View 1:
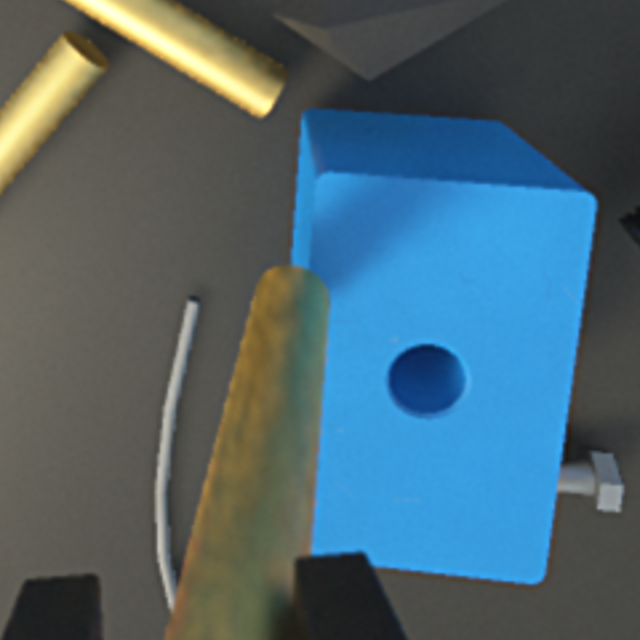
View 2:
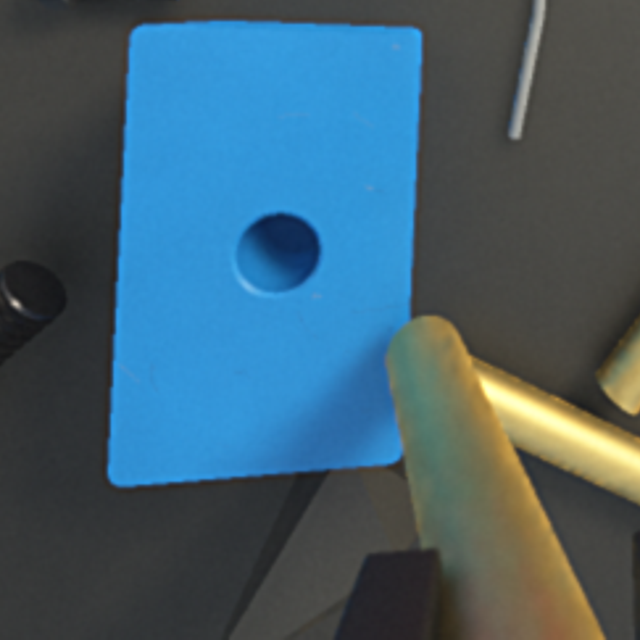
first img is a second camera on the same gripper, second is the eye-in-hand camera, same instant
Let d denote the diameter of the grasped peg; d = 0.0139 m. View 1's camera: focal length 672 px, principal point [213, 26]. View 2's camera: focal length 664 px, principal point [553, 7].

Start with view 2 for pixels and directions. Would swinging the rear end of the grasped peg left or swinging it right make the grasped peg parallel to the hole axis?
Left

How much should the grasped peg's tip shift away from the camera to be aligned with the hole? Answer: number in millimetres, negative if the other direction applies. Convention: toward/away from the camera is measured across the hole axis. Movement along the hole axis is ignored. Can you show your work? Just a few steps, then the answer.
View 2: tip at [424, 354], hole at [277, 254]
View 1: tip at [292, 298], hole at [428, 381]
Let g be the gap along the axis, d the offset away from view 2's camera, and s the offset to the right in view 2
s ≈ 30.5 mm
In view 2 it looks 4.2 mm out along the axis: 0.37 g + 0.89 d - 0.27 s = 4.2
In view 1 it looks -18.6 mm out along the axis: 0.6 g - 0.66 d - 0.46 s = -18.6
Solving: g = 5.3 mm, d = 11.8 mm
=> -11.8

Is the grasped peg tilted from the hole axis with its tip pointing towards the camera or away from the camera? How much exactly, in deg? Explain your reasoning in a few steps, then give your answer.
Tip at [424, 354]
50 mm back along its center line: [484, 536]
If it were straight, that would be at [424, 581]
The difference has a component of 46.9 px towards the camera
At about 9.13 px/mm, that's 46.9 / 9.13 = 5.1 mm
Its rear end leans asin(5.1 / 50) = 6° that way, so its tip points away from the camera
=> Away, 6°
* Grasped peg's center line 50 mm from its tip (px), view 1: [249, 556]
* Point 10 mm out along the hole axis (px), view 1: [441, 418]
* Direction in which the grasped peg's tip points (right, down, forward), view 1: [0.21, -0.20, 0.96]
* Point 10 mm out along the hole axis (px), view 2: [264, 275]
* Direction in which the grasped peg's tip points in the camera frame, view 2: [-0.32, 0.08, 0.94]
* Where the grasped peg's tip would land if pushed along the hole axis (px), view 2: [424, 341]
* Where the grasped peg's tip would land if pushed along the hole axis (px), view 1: [291, 284]

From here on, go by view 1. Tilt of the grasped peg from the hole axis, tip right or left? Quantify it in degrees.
Right, 9°

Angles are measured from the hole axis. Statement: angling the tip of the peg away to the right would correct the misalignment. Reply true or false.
false
